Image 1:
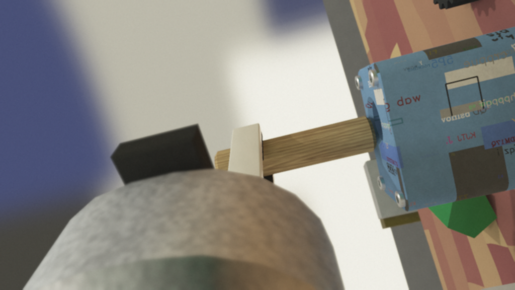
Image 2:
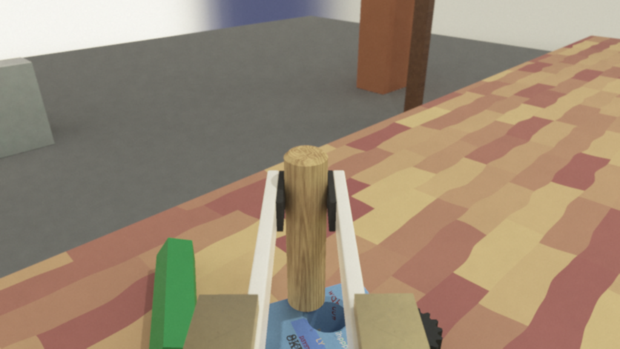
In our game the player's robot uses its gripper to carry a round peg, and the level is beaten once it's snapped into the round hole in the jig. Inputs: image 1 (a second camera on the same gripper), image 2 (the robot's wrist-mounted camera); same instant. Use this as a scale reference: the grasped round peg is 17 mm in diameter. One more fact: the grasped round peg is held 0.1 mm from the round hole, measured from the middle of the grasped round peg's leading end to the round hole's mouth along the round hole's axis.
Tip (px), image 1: (372, 132)
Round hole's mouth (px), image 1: (374, 121)
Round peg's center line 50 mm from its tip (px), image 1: (267, 157)
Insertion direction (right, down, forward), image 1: [0.97, -0.23, -0.11]
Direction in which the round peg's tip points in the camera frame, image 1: [0.97, -0.23, -0.11]
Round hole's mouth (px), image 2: (327, 313)
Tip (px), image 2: (306, 301)
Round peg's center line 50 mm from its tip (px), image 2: (306, 207)
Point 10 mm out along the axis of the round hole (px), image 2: (327, 296)
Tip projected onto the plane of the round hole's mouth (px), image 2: (306, 301)
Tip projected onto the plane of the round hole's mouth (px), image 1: (372, 132)
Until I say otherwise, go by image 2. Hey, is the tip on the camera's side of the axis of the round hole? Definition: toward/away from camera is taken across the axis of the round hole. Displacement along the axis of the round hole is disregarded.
No
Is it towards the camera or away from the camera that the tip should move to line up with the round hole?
Towards
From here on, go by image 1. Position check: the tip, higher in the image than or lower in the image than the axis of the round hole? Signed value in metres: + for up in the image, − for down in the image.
-0.005
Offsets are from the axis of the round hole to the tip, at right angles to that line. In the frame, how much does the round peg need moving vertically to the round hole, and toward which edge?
5 mm, toward the top edge
